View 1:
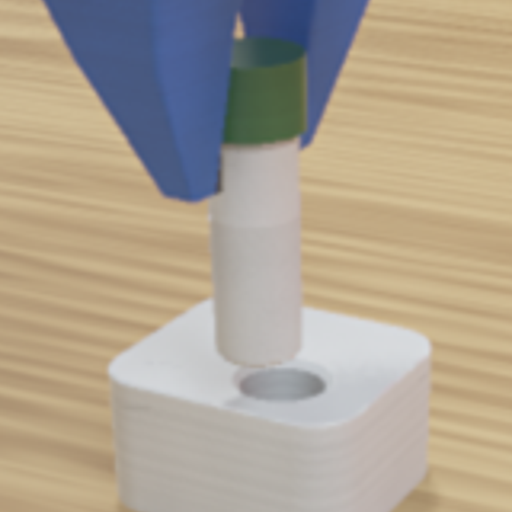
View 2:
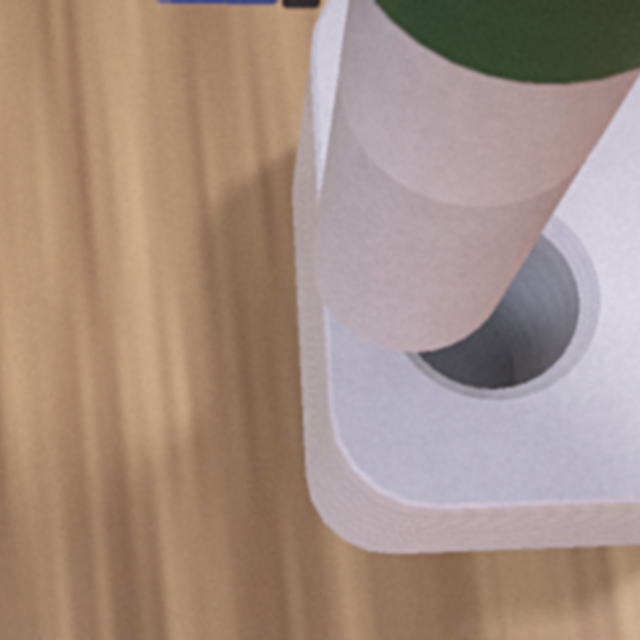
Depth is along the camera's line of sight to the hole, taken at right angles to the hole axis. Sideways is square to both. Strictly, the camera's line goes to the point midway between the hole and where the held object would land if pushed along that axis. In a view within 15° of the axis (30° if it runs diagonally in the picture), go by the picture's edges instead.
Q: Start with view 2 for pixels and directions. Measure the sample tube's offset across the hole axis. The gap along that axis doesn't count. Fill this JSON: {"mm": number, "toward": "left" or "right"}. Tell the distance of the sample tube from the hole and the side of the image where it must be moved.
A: {"mm": 8.0, "toward": "right"}

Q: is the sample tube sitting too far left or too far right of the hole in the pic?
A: too far left

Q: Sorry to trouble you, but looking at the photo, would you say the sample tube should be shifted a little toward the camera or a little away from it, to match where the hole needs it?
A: away

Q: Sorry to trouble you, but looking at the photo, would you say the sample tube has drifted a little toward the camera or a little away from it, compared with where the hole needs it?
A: toward

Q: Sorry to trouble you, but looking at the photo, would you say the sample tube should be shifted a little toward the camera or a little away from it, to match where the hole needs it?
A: away
